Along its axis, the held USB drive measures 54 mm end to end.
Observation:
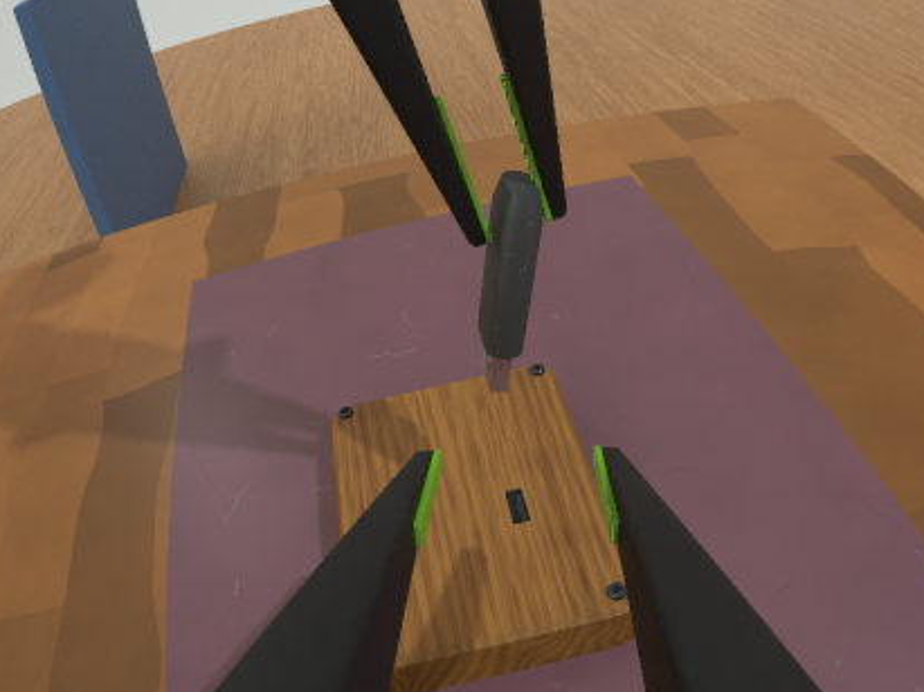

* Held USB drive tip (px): (494, 377)
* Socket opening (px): (517, 505)
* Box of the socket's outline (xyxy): [504, 487, 531, 524]
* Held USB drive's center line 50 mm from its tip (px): (518, 197)
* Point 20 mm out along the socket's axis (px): (509, 456)
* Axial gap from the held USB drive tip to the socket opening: 38.9 mm
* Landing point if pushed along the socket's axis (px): (511, 480)
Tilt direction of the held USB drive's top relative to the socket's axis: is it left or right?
Right
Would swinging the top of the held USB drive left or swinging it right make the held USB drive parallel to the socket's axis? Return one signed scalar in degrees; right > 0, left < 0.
-13
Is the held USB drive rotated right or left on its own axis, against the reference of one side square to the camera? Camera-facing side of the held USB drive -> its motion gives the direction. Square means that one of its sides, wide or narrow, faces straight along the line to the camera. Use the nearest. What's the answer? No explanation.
Right
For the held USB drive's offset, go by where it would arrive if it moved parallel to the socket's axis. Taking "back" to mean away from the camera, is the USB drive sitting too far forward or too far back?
too far back
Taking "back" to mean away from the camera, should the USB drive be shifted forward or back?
forward
